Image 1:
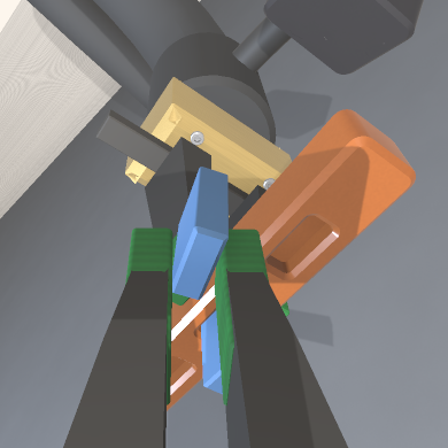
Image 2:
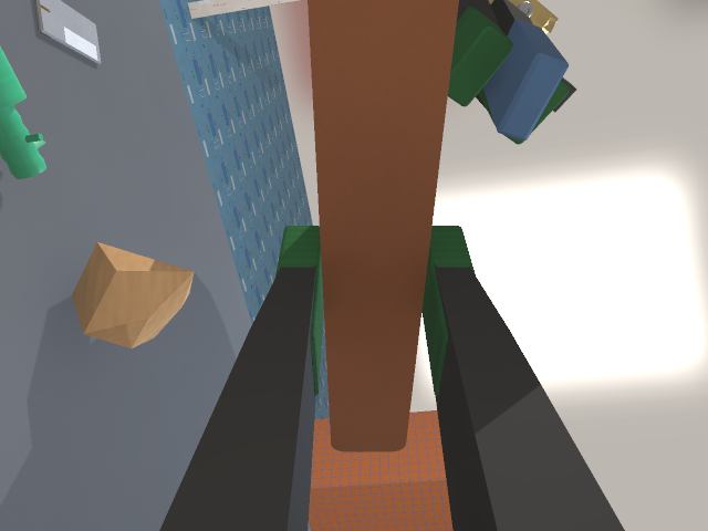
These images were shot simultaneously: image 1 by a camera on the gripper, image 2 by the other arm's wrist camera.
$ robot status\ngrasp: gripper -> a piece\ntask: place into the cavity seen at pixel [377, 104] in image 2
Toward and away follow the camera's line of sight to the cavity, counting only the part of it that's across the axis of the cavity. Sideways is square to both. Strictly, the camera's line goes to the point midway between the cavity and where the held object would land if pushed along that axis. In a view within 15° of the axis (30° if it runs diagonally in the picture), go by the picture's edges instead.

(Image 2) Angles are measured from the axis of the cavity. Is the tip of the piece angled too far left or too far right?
Too far left

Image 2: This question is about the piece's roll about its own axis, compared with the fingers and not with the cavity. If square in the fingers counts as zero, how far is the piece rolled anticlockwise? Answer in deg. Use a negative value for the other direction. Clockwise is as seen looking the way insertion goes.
-16.4

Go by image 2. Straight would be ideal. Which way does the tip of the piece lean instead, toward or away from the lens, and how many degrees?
Toward the lens, 2.3°

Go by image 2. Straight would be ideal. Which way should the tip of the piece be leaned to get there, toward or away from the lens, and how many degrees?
Away from the lens, 2.3°

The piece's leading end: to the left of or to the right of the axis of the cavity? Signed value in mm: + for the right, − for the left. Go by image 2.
25.5

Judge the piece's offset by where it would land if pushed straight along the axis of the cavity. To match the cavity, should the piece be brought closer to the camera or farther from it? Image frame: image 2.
Closer

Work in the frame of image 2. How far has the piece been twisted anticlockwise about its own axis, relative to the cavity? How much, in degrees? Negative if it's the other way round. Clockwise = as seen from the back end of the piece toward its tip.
16.7
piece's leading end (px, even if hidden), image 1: (202, 199)
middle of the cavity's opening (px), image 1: (299, 248)
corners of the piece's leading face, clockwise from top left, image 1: (202, 168), (224, 175), (203, 229), (182, 223)
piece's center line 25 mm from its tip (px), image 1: (197, 266)
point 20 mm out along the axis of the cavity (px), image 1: (316, 304)
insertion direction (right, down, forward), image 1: [-0.01, -0.64, 0.77]
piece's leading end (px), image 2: (532, 101)
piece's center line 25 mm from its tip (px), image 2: (511, 59)
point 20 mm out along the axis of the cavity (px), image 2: (373, 68)
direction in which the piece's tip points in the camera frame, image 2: [-0.08, 0.63, -0.77]
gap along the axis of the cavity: 3.0 mm
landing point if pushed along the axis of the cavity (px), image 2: (536, 107)
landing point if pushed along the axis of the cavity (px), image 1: (202, 193)
